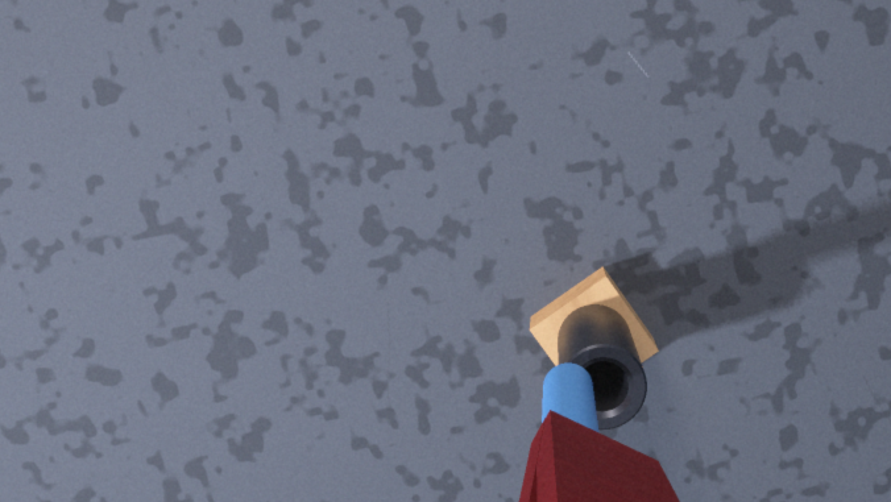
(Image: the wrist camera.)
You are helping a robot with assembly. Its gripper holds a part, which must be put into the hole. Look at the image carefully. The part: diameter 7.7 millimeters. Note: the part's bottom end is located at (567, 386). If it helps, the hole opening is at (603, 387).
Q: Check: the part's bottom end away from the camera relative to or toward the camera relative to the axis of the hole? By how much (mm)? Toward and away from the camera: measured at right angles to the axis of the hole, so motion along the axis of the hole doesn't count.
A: Toward, 3.5 mm
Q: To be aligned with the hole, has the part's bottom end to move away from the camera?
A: Yes
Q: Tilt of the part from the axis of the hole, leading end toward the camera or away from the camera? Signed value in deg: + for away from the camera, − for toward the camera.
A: 0
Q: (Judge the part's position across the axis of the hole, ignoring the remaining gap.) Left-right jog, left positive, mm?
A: -5.6 mm
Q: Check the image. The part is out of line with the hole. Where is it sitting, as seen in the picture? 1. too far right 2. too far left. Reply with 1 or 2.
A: 2
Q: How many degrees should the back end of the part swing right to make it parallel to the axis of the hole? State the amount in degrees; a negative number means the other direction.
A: 0
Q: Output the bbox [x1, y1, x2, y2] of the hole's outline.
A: [577, 362, 629, 413]
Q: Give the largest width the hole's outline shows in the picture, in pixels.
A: 52 px
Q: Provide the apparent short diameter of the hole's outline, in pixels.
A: 50 px
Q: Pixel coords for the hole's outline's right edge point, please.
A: (629, 384)
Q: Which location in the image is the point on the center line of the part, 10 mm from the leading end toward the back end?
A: (568, 406)
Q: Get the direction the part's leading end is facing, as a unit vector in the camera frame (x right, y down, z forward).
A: [-0.06, -0.15, 0.99]
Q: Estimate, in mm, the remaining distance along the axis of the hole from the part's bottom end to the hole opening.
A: 8.9 mm
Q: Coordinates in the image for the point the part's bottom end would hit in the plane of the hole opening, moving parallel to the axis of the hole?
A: (567, 371)
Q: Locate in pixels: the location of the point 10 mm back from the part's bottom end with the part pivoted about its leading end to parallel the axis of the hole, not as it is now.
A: (569, 406)
